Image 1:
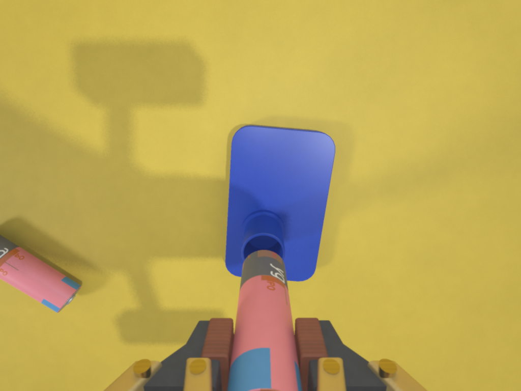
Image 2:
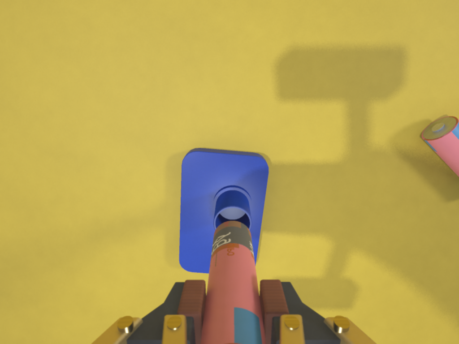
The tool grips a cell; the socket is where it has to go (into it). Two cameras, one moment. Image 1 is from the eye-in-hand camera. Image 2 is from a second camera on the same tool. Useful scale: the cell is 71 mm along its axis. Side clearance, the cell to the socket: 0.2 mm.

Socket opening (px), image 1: (263, 253)
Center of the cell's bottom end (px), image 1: (263, 268)
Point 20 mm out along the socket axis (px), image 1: (263, 274)
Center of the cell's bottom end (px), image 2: (232, 237)
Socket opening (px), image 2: (232, 223)
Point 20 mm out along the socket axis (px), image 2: (232, 242)
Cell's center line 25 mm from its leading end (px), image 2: (232, 267)
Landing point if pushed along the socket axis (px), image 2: (232, 223)
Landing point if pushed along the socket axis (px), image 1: (263, 253)
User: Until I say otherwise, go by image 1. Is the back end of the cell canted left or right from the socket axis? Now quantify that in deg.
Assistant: 0°
